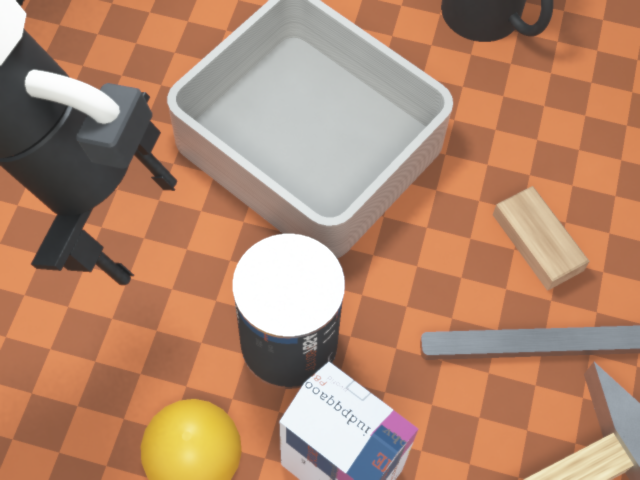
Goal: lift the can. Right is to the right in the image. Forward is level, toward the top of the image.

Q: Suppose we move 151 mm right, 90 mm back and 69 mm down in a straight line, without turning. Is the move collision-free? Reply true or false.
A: false
